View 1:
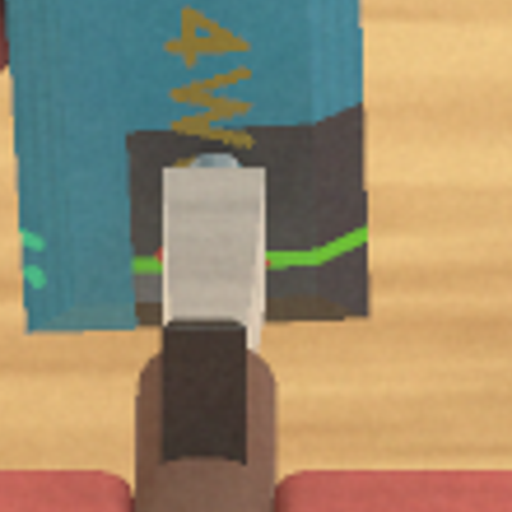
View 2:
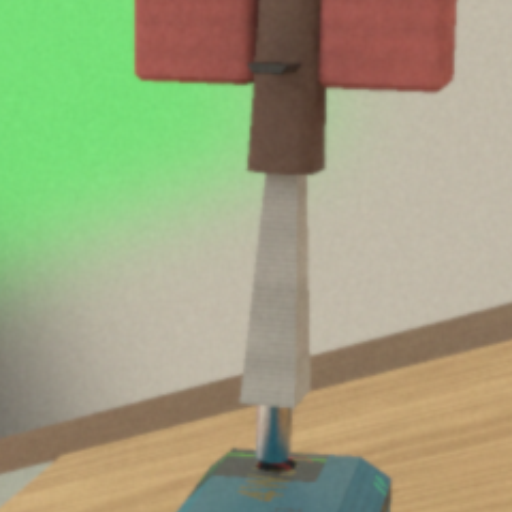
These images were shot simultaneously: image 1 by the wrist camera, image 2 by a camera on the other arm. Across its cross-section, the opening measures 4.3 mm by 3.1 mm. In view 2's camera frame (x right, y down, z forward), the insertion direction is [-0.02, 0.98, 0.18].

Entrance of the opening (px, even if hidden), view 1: x=215, y=217
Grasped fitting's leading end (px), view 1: x=215, y=191
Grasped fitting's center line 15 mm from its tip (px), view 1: x=209, y=349
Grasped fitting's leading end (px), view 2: x=273, y=456
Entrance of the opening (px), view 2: x=276, y=464
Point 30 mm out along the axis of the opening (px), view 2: x=284, y=84
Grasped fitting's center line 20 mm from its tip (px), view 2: x=284, y=203
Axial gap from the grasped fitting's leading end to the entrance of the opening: 1.1 mm
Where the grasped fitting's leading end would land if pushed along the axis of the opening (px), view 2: x=272, y=470
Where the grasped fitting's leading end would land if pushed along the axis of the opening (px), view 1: x=215, y=180
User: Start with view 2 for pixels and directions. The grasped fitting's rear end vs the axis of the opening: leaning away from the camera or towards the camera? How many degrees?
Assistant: 0 degrees
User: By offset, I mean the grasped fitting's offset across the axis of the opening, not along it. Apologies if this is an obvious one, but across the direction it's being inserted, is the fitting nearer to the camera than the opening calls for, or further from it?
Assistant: nearer
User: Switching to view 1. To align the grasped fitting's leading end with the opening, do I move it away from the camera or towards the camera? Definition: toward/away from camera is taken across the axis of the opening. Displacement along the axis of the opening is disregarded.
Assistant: Away
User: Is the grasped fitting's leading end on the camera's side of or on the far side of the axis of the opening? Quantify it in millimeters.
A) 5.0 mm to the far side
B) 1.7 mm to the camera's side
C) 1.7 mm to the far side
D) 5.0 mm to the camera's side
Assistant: B
